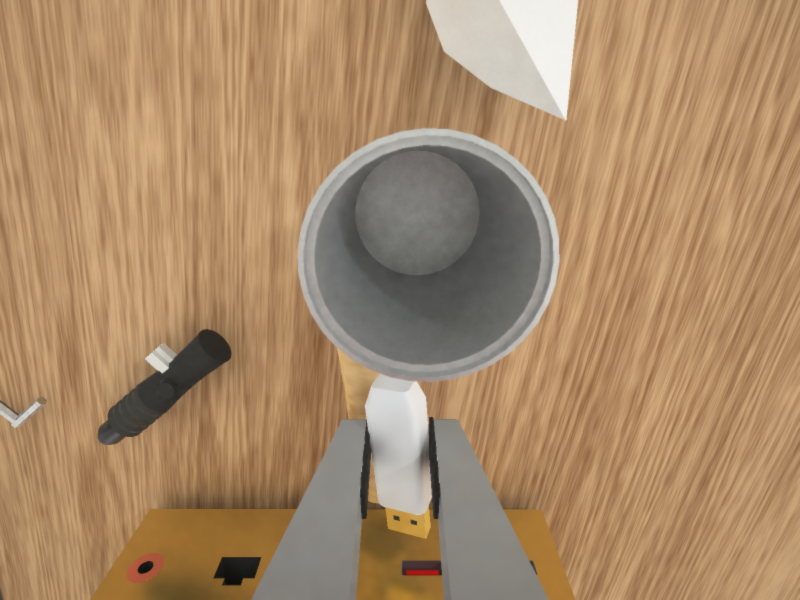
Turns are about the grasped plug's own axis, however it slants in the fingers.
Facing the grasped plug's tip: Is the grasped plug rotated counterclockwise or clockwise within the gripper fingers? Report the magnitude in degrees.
counterclockwise, 21°
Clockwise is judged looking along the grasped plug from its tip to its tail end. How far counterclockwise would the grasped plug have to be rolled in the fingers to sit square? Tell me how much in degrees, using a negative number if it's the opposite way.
-21
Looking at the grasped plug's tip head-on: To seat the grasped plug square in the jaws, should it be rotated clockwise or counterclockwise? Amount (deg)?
clockwise, 21°
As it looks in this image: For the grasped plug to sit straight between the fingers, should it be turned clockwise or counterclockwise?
counterclockwise
